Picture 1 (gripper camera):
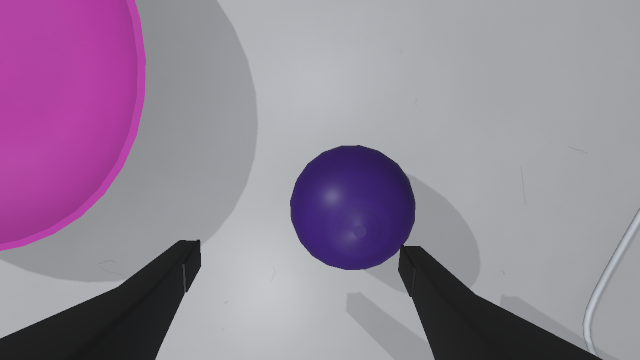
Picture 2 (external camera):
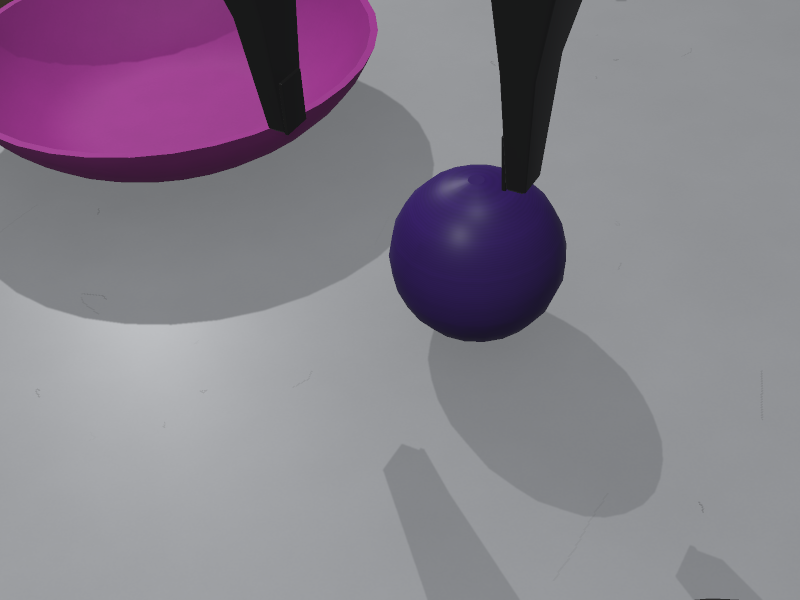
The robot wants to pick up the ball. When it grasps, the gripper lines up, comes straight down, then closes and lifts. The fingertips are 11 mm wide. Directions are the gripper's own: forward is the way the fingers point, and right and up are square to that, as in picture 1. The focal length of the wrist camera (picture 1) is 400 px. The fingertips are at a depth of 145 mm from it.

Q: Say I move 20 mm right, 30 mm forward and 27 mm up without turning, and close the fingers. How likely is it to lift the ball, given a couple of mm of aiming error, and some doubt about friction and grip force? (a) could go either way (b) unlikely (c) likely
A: a

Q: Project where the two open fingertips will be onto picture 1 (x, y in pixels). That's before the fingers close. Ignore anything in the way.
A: (265, 163) and (436, 169)

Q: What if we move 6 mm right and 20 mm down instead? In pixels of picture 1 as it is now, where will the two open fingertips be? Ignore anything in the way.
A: (219, 303) and (409, 306)

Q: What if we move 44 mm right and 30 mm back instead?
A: (325, 301) and (565, 306)

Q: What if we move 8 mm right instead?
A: (222, 253) and (419, 258)

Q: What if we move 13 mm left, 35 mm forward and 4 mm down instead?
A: (192, 225) and (353, 229)

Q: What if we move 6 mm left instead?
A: (184, 252) and (383, 257)

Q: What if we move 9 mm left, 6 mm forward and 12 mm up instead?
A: (177, 213) and (373, 219)
